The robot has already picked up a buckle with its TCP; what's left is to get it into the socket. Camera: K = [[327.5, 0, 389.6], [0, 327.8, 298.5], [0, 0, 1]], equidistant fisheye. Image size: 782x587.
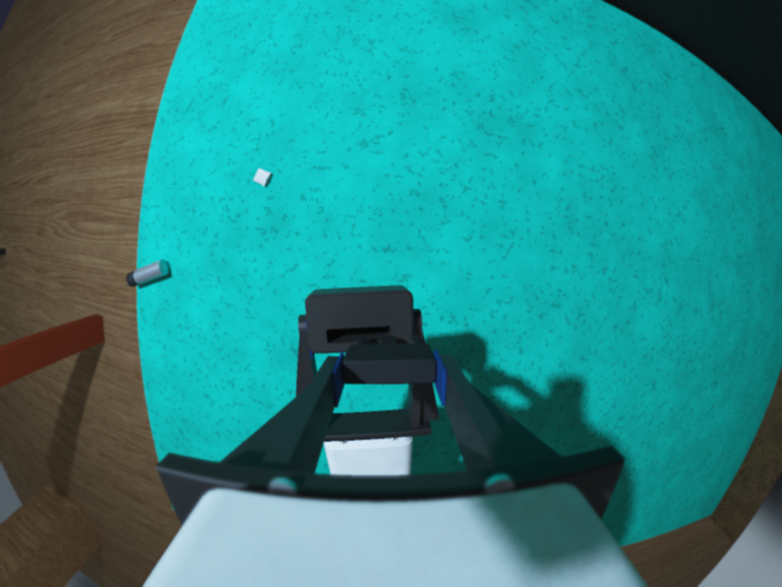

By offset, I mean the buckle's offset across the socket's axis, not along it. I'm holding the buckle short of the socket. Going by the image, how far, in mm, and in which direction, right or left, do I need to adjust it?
14.5 mm, left
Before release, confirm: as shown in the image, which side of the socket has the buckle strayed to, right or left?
Right
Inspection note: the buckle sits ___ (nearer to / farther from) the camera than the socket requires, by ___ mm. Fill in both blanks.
Farther from, 4.6 mm
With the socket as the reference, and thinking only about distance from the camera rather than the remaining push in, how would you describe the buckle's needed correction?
Closer to the camera
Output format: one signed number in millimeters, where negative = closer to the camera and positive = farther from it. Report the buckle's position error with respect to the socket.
4.6
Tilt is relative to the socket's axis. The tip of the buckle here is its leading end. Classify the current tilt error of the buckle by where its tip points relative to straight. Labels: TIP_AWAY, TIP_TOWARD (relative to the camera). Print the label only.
TIP_AWAY
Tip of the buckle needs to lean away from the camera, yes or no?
No
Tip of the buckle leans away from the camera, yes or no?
Yes
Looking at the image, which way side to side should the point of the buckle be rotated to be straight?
Left
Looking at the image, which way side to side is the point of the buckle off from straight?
Right
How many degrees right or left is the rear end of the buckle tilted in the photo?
5° left.
